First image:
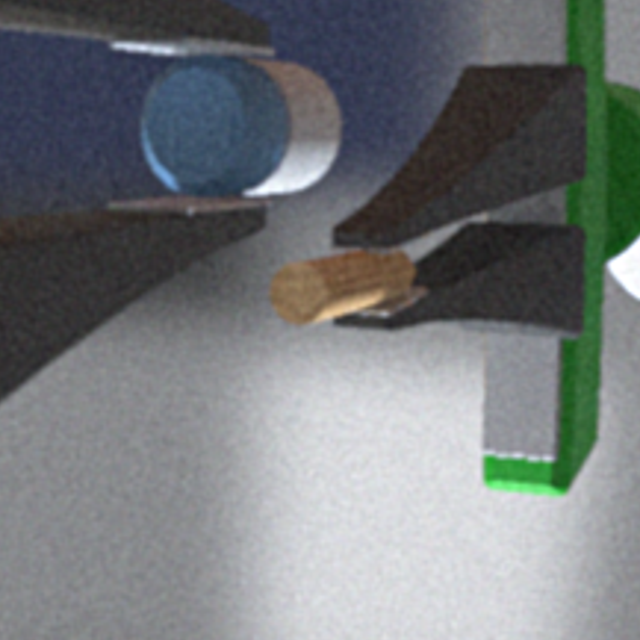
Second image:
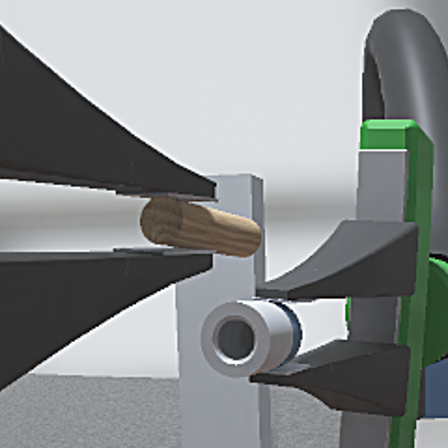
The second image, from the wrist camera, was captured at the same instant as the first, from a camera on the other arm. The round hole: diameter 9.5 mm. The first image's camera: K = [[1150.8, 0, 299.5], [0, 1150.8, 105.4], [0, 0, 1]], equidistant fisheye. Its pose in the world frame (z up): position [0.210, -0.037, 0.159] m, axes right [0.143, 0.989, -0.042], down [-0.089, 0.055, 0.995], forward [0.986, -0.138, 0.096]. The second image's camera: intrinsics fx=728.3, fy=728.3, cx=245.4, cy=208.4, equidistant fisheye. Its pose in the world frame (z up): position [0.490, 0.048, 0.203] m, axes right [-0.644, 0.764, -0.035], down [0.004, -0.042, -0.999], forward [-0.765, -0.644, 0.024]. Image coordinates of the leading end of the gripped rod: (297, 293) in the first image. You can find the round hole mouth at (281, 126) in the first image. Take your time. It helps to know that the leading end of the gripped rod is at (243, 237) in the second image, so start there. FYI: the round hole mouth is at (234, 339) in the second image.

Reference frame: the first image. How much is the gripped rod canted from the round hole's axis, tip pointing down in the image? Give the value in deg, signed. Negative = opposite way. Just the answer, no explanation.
-1
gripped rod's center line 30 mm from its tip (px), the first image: (374, 274)
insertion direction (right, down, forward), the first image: [-0.42, -0.02, -0.91]
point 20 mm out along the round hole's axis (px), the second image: (194, 345)
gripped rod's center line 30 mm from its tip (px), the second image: (179, 224)
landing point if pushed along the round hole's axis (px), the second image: (247, 238)
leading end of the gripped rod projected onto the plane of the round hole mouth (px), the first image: (290, 296)
